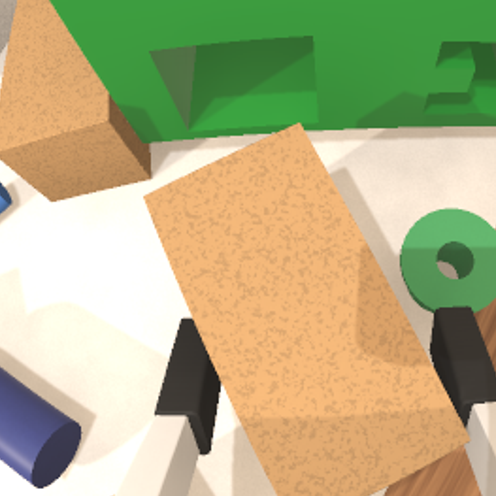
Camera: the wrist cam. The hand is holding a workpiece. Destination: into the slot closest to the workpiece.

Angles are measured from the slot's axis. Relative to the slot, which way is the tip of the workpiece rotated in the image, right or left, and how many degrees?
Left, 24 degrees
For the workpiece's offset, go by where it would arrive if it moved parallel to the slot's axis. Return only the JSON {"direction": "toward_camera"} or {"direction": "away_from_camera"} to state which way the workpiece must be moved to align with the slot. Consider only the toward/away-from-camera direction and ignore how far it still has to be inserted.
{"direction": "toward_camera"}
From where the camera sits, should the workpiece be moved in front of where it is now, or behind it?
in front
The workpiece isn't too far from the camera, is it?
Yes, it is.
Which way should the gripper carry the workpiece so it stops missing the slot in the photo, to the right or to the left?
It should carry it to the right.
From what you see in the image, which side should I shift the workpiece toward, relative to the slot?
The right
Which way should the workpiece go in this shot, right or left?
It should go right.
